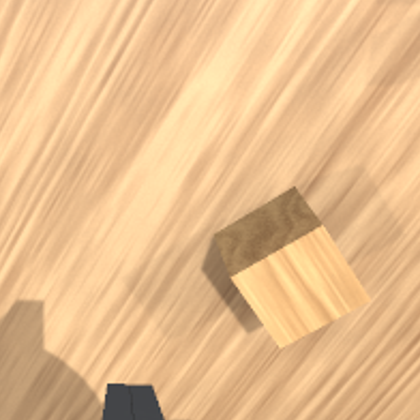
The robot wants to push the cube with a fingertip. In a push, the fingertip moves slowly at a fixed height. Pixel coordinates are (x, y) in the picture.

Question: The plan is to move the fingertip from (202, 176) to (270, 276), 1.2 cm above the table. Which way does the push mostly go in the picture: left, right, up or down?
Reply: down

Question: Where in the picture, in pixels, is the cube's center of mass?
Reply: (287, 265)

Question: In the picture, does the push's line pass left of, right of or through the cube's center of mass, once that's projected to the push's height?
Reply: Left of it

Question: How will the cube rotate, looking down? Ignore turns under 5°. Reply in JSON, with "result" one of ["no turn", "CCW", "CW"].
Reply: {"result": "CCW"}
